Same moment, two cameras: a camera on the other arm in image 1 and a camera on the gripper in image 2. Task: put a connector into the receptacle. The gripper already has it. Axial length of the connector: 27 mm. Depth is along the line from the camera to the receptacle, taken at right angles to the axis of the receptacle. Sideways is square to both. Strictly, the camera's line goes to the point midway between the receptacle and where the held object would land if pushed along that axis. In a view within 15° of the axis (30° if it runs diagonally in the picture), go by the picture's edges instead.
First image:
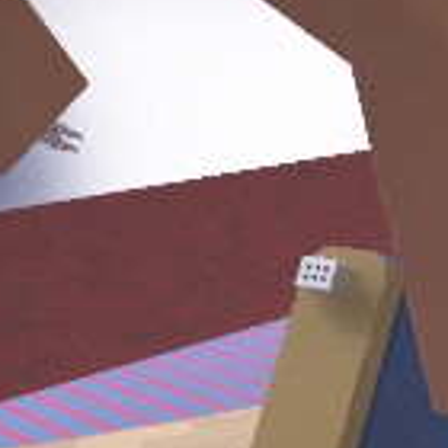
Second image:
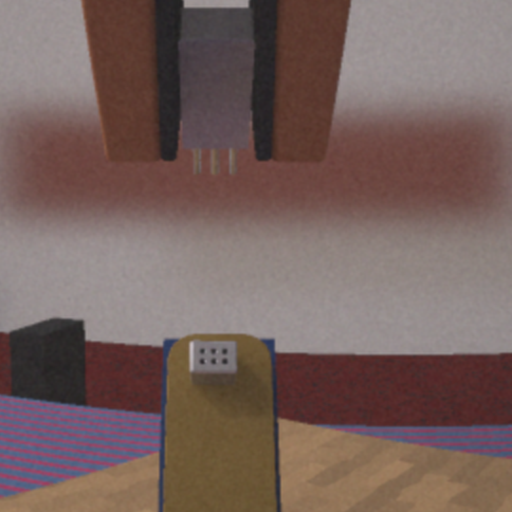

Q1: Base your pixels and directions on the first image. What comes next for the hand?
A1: It's lined up and straight, so slide it straight in.

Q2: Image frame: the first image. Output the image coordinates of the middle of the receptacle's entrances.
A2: x=315, y=272

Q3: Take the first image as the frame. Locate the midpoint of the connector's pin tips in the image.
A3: x=68, y=142

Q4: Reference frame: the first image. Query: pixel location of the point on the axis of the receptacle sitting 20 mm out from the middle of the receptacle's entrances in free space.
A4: x=260, y=243

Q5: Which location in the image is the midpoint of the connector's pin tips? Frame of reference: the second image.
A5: x=215, y=165

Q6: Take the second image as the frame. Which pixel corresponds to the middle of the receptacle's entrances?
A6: x=213, y=356

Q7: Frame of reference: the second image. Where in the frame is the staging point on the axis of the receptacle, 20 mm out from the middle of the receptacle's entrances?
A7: x=214, y=319

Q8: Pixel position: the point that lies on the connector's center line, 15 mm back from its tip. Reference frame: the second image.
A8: x=215, y=92

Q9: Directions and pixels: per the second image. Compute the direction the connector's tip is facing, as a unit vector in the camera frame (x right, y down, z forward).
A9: [-0.01, 0.64, 0.76]

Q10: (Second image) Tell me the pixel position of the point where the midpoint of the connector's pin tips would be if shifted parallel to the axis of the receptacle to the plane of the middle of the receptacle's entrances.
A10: x=213, y=356

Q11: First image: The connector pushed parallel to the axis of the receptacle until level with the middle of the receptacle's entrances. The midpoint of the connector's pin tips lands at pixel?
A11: x=315, y=273
